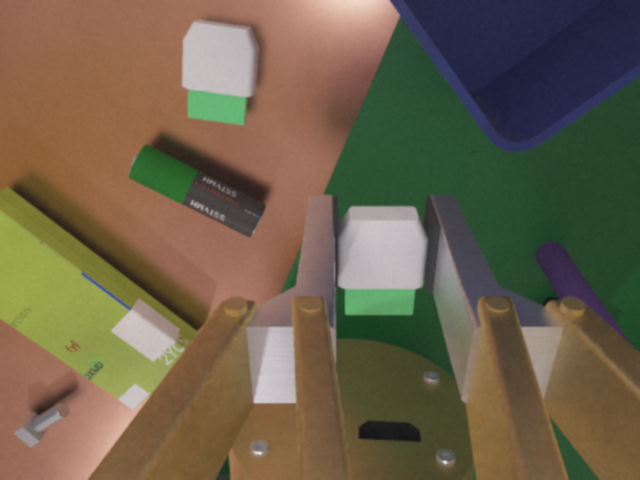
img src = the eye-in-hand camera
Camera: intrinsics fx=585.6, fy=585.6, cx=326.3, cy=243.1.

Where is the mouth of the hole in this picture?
(389, 430)
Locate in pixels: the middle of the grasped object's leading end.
(377, 306)
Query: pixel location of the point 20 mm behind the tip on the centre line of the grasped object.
(381, 250)
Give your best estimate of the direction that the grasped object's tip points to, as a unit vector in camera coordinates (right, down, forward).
[0.00, 0.85, 0.53]
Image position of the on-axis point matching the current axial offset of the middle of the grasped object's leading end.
(399, 313)
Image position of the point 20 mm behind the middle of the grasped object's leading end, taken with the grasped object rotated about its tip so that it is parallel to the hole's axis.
(382, 247)
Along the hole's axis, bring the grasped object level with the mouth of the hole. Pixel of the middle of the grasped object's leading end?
(369, 423)
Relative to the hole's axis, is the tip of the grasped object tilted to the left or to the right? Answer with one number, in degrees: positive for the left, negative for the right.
0
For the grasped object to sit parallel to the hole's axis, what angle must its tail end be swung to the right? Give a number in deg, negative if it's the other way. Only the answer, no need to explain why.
0
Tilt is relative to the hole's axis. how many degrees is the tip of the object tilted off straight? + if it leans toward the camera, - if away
-6°
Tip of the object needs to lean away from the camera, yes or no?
No
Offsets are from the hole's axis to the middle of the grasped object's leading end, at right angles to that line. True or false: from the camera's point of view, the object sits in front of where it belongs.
False
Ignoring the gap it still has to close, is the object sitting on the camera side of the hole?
No
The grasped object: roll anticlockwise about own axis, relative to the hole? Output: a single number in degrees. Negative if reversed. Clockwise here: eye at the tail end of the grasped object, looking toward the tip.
3
